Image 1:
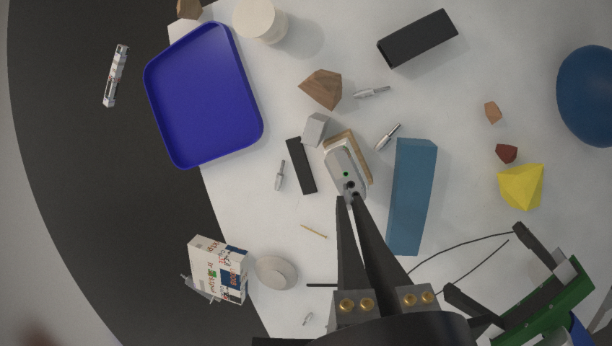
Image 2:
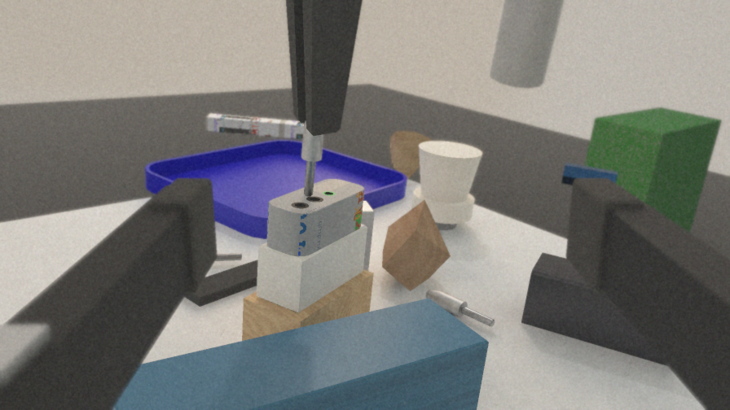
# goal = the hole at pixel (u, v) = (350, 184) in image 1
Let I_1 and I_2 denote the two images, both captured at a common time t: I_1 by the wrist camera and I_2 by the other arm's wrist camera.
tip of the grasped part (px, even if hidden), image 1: (345, 185)
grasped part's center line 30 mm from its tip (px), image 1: (347, 201)
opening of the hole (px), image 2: (314, 199)
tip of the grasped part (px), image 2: (308, 195)
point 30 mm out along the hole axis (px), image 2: (319, 131)
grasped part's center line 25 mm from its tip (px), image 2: (312, 142)
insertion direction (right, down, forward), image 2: [-0.09, 0.94, 0.33]
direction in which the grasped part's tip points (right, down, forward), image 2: [-0.12, 0.88, 0.46]
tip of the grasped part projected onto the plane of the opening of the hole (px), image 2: (308, 195)
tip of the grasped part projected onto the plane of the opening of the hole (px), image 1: (345, 184)

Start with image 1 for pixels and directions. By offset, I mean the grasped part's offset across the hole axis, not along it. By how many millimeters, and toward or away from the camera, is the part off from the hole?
1.1 mm away from the camera.

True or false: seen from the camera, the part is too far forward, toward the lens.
False

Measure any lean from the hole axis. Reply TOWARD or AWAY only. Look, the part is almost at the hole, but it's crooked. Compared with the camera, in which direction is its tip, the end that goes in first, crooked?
TOWARD

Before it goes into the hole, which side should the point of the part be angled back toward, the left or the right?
It should be angled back toward the right.
